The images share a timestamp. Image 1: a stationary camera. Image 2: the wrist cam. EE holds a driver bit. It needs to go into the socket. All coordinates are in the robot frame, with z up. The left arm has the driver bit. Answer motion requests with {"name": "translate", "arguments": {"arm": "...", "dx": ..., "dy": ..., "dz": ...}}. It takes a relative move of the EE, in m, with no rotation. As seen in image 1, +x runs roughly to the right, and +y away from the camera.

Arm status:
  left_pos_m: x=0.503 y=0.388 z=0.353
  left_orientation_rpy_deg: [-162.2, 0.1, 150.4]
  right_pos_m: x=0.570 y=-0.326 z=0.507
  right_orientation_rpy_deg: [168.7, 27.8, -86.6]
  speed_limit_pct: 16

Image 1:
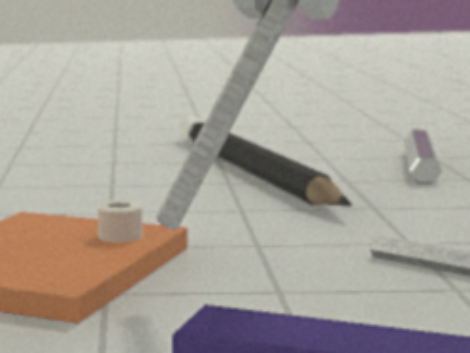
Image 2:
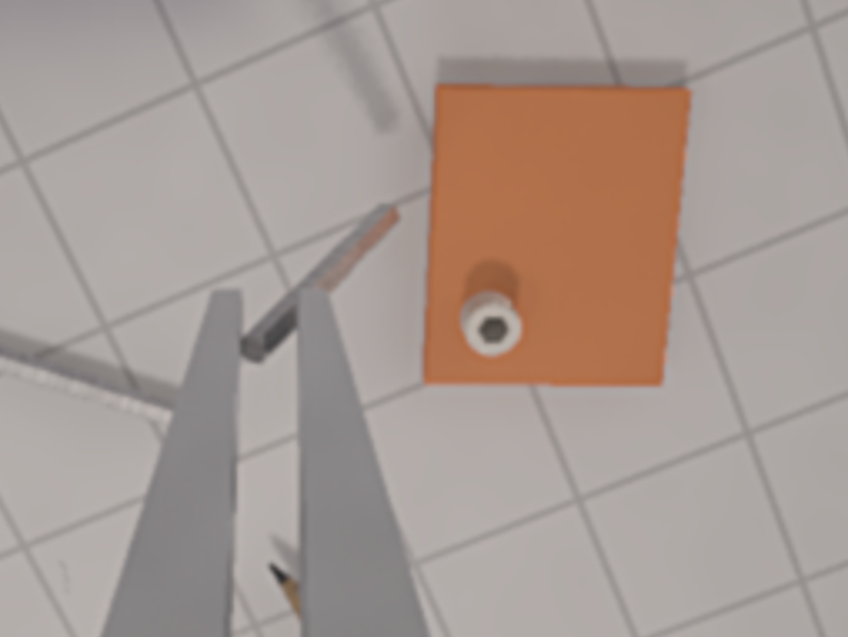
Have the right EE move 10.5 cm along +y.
{"name": "translate", "arguments": {"arm": "right", "dx": 0.000, "dy": 0.105, "dz": 0.000}}
